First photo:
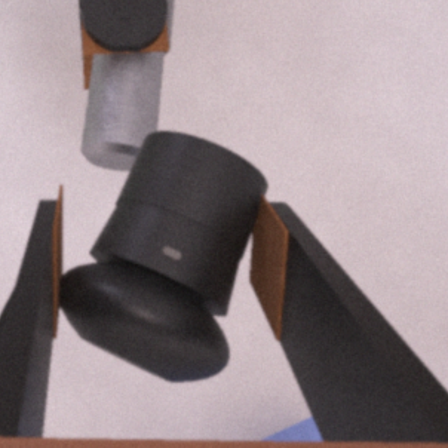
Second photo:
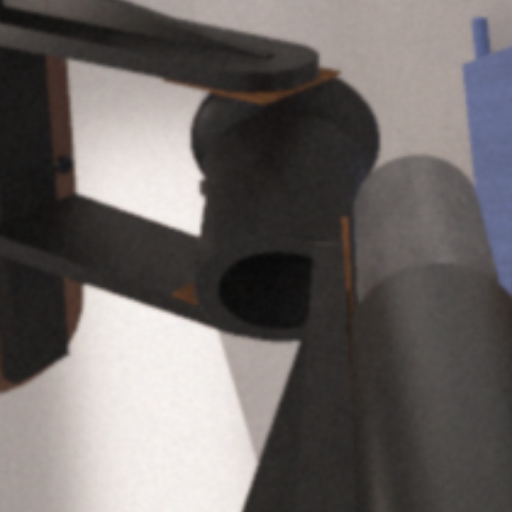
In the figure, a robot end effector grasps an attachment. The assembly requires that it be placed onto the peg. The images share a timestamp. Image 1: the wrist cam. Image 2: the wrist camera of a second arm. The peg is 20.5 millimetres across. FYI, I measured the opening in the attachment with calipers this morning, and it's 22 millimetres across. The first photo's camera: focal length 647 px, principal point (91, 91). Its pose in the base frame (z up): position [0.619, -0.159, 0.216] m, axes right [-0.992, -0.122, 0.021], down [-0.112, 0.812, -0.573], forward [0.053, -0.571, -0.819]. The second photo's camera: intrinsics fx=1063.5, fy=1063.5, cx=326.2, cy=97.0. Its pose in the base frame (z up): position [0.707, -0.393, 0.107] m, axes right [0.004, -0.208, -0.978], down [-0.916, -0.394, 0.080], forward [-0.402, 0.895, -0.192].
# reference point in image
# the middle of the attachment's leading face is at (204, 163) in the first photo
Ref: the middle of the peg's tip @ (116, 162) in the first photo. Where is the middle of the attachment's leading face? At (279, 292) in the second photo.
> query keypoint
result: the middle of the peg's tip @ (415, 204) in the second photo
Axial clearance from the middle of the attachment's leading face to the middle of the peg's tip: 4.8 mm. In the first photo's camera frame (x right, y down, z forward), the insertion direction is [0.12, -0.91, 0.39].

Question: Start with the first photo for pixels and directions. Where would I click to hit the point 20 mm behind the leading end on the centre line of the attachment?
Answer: (173, 241)
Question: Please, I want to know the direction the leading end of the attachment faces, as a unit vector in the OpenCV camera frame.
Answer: [0.42, -0.84, 0.36]
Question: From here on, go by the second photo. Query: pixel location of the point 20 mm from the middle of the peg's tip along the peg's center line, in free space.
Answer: (407, 150)
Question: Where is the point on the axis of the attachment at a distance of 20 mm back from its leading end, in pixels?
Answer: (282, 209)
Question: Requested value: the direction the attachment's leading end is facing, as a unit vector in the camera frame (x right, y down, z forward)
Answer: [0.00, 0.66, -0.75]
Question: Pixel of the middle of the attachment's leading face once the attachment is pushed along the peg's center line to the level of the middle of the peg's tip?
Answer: (278, 307)
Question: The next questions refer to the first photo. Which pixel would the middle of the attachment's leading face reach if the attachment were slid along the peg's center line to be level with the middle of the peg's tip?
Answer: (205, 144)
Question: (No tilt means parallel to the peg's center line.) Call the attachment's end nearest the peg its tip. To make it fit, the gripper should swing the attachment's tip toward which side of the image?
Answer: Left
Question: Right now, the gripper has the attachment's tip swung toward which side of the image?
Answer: Right
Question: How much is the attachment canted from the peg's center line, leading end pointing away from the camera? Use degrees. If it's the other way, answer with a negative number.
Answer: 1
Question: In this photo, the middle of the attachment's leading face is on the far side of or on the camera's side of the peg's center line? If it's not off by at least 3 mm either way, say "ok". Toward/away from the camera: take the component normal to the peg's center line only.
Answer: Camera's side
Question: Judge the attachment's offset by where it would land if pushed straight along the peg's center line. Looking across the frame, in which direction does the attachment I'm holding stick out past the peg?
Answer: To the right.
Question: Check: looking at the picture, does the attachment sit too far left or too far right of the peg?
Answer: Too far right
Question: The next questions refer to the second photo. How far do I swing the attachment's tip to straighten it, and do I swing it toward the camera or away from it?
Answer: 18°, toward the camera
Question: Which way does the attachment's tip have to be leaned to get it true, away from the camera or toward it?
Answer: Toward
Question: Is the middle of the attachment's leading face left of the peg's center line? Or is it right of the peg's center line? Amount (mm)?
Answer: 23.8 mm left
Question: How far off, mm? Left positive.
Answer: 23.8 mm
